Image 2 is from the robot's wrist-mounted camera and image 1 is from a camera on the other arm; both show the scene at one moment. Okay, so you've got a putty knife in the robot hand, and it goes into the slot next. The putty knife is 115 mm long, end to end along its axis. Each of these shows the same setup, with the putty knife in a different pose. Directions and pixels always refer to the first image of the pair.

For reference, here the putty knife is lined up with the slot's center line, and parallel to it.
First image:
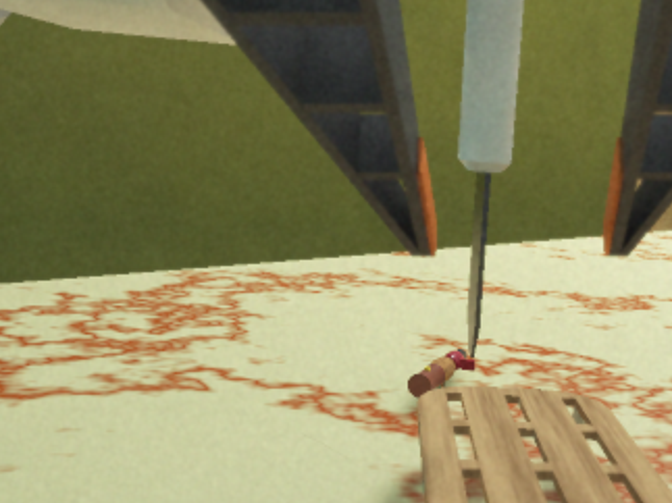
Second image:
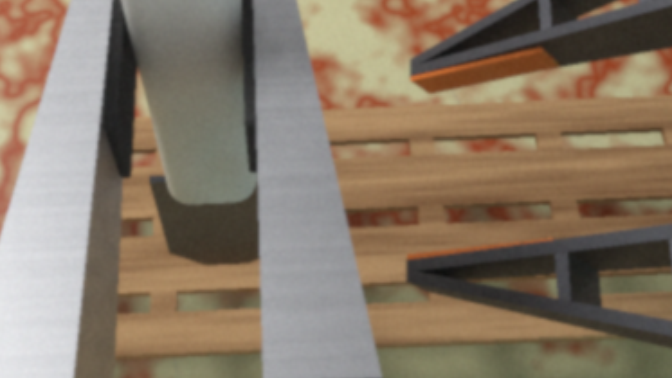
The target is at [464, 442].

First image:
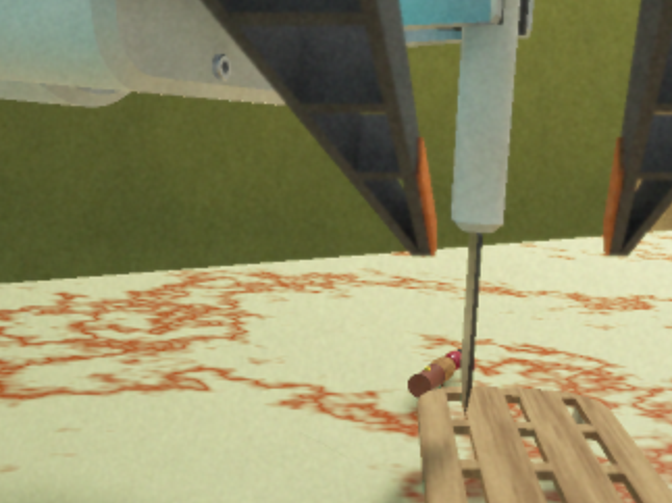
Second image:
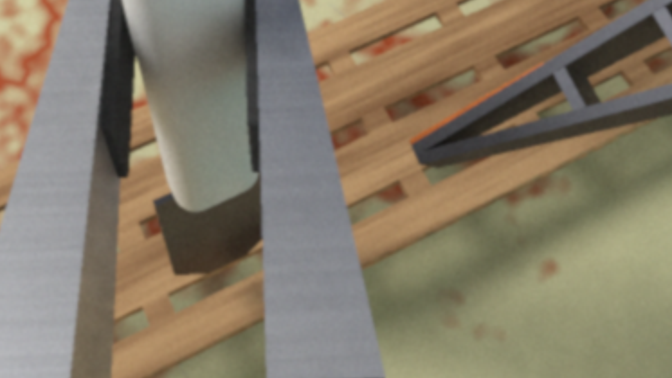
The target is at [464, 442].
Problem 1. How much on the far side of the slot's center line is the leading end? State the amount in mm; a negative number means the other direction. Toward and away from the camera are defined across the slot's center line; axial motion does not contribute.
0
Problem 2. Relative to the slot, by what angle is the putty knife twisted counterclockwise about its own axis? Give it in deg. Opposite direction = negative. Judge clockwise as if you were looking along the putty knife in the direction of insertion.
0
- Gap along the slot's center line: 9 mm

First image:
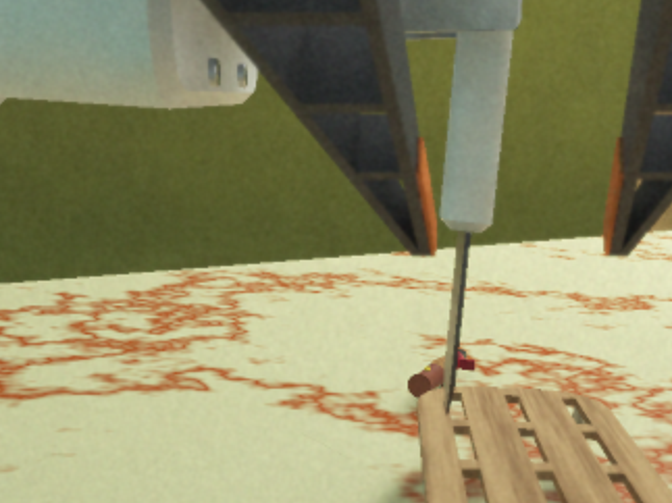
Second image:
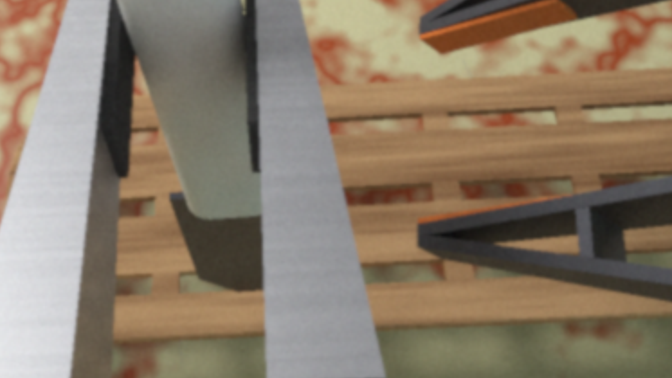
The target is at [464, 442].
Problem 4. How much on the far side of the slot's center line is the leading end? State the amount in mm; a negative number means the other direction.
-5
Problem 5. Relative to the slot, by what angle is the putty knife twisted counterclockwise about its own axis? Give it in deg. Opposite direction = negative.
0
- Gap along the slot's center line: 9 mm
